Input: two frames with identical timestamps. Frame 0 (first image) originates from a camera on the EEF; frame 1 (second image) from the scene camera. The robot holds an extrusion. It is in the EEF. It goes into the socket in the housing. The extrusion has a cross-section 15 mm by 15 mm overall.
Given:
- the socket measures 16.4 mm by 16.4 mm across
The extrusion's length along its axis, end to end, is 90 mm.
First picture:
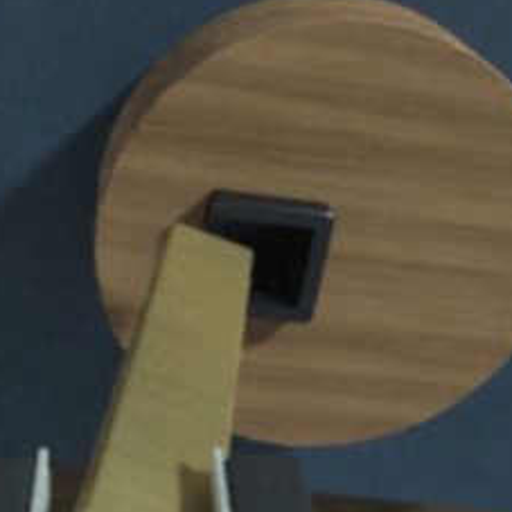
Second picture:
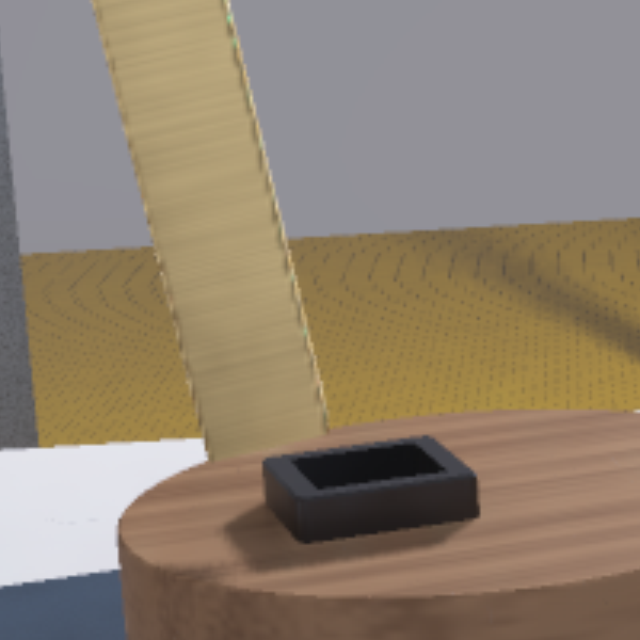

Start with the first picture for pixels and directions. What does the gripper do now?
Tilt the extrusion's tail end 8.4° right and 3.1° to the far side, pivoting on its tip. Turn it 10.9° counterclockwise, as seen from its tail end. Move the extrusion 11.5 mm right and 3.9 mm to the far side. Then slide it straight in.
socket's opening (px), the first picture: [262, 264]
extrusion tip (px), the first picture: [199, 272]
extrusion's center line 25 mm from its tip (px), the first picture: [184, 338]
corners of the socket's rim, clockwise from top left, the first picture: [226, 217], [316, 228], [298, 309], [211, 298]
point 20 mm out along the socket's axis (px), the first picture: [276, 315]
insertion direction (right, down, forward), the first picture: [0.00, -0.41, 0.91]
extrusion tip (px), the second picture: [268, 432]
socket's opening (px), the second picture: [367, 465]
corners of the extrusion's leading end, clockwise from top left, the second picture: [208, 430], [326, 402], [330, 433], [207, 463]
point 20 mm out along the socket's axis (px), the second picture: [355, 308]
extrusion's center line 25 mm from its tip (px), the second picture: [220, 238]
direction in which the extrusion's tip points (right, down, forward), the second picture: [0.20, 0.95, 0.23]
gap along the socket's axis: 6.0 mm
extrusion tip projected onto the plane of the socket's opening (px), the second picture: [272, 479]
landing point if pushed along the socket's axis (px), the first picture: [197, 258]

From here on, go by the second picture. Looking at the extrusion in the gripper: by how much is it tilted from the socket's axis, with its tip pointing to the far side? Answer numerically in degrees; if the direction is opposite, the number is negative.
1.8

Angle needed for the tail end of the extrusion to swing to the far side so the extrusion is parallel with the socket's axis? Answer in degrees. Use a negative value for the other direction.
1.8
